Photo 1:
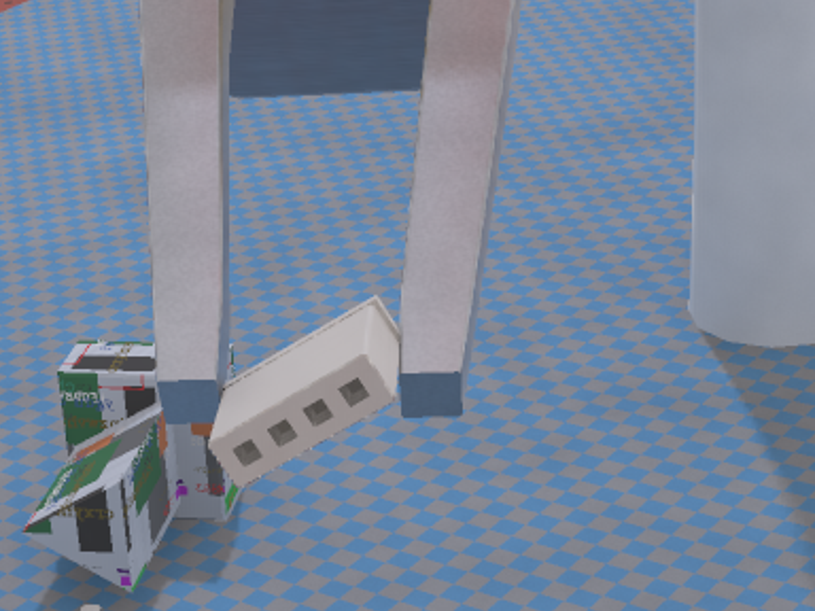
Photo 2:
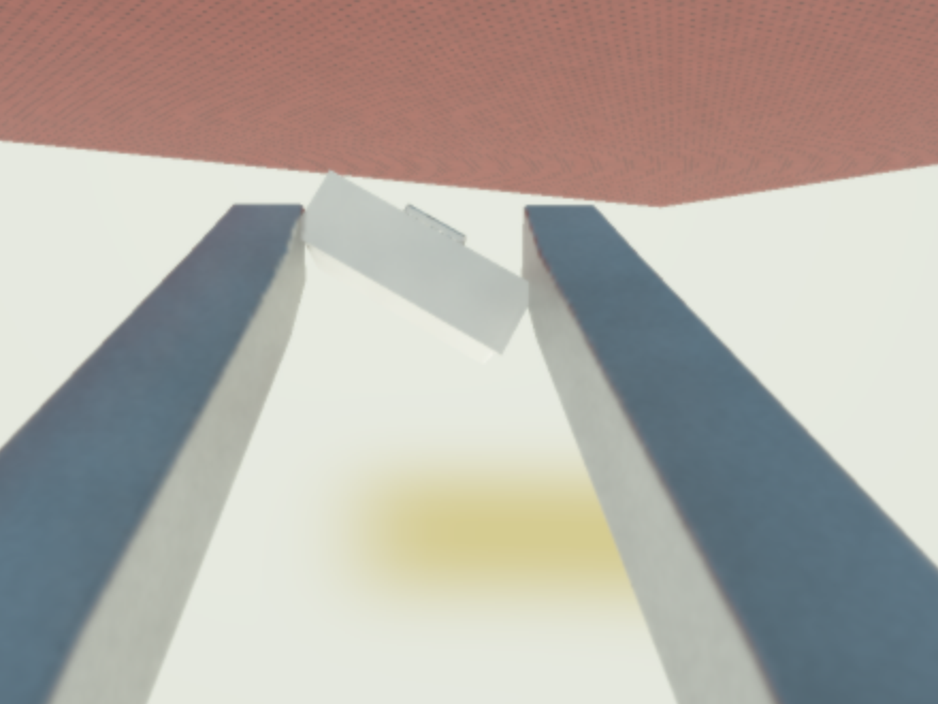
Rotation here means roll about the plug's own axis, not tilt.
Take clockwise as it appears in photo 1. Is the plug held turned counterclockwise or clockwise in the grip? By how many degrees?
29.6 deg counterclockwise
